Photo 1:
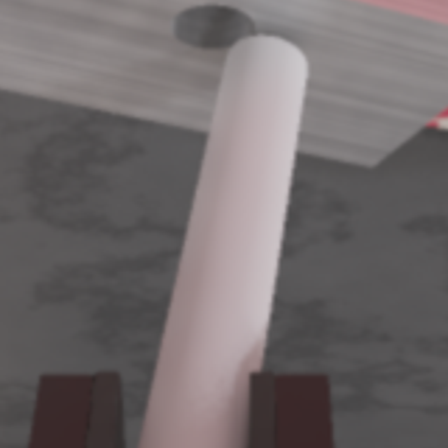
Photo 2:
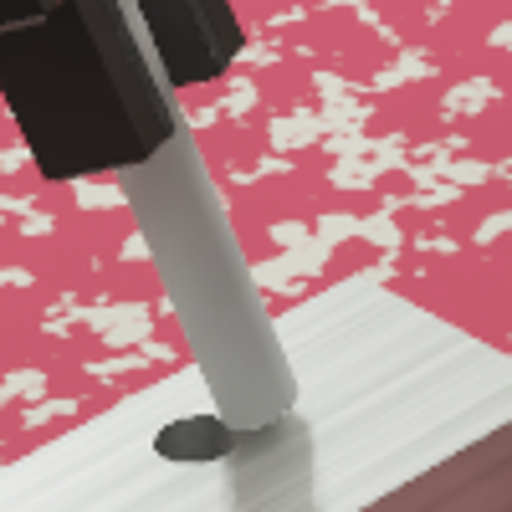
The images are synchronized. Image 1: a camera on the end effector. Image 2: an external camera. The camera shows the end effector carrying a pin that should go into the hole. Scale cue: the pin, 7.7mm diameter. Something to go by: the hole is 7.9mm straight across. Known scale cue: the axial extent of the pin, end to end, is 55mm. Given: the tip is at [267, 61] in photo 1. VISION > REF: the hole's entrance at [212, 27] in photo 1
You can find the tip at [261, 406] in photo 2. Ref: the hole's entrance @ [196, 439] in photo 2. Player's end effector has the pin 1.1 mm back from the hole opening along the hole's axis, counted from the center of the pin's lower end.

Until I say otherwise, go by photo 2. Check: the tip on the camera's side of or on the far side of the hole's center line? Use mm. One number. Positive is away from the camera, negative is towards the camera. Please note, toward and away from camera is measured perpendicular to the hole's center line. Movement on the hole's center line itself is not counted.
2.7

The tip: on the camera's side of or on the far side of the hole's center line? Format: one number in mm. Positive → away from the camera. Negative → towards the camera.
2.7

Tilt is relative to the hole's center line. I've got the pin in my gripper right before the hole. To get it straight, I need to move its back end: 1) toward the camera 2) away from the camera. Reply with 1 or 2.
2

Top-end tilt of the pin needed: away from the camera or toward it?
The top end needs tilting 2° away from the camera.

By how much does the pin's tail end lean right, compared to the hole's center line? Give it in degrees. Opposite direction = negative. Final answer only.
-16

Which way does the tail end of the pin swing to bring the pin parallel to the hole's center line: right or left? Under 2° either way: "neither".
right
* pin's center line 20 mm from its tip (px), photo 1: [234, 234]
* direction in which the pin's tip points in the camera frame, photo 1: [0.15, -0.62, 0.77]
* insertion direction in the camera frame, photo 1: [0.00, -0.79, 0.61]
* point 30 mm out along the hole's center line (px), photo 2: [180, 162]
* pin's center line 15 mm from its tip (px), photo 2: [208, 282]
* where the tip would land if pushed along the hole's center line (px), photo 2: [262, 416]
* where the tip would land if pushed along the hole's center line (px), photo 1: [267, 51]
